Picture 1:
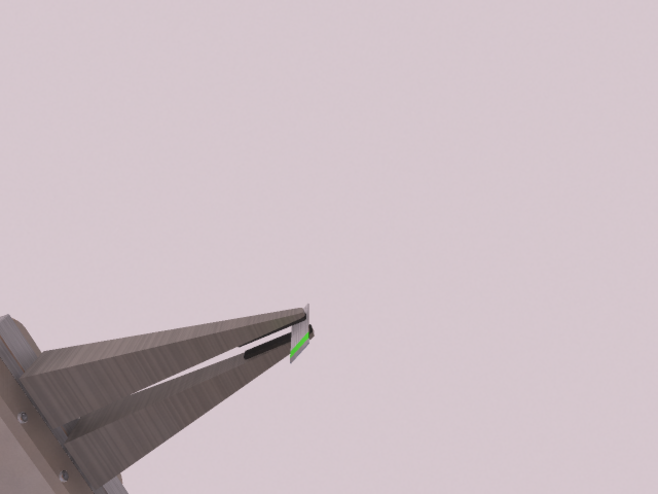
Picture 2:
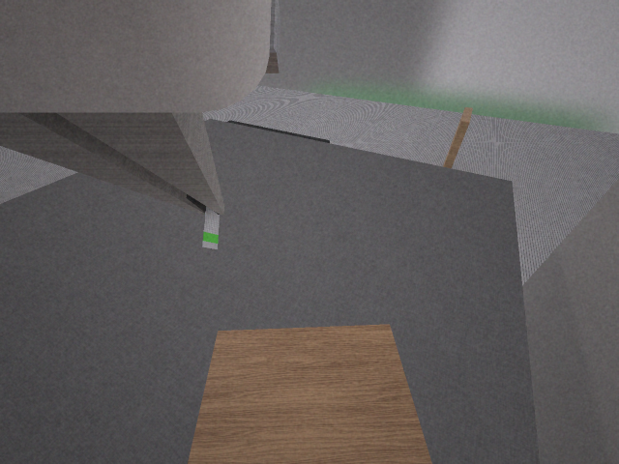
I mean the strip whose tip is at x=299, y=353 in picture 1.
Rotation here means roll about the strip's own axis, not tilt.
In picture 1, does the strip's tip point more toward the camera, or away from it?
toward
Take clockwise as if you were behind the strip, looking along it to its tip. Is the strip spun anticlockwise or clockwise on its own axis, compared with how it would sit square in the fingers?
clockwise
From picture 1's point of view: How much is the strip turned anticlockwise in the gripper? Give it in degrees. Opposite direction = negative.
27
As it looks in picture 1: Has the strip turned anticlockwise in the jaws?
yes
